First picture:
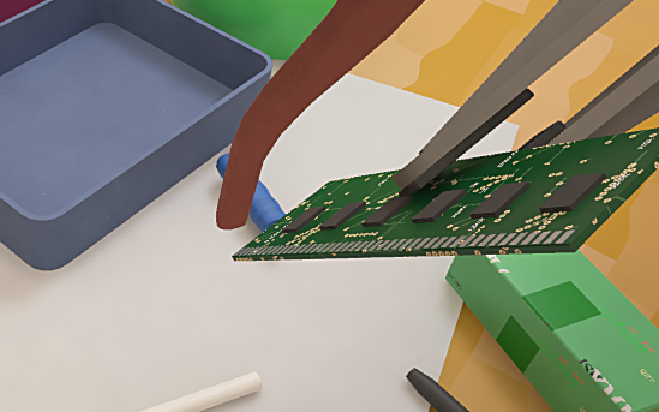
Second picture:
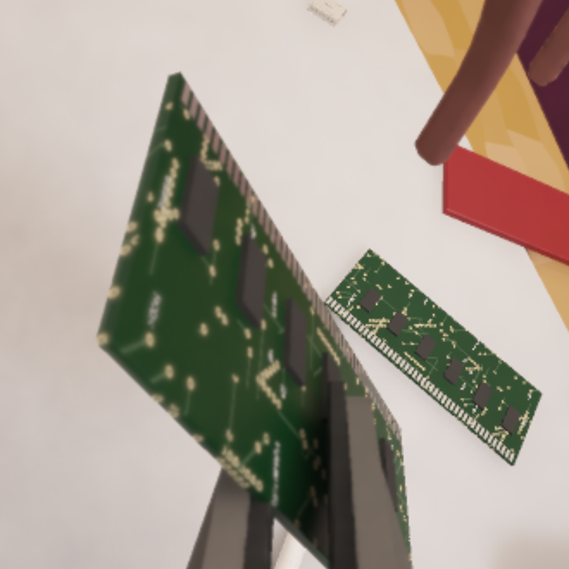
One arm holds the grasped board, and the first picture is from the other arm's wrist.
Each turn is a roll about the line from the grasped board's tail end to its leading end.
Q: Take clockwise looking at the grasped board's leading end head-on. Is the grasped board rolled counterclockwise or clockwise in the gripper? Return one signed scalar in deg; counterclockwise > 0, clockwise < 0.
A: -22
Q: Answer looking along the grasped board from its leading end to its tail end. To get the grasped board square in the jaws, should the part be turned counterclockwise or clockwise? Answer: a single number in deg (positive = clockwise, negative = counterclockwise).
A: -22
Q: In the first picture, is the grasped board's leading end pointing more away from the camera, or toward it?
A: toward
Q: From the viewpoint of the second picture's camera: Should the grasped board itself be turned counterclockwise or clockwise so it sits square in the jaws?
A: clockwise
